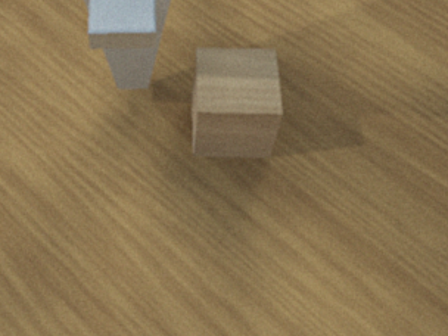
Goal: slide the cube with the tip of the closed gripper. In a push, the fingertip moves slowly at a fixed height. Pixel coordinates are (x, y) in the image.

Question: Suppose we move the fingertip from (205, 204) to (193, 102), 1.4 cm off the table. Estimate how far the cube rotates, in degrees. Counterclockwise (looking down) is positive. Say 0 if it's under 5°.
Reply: -48
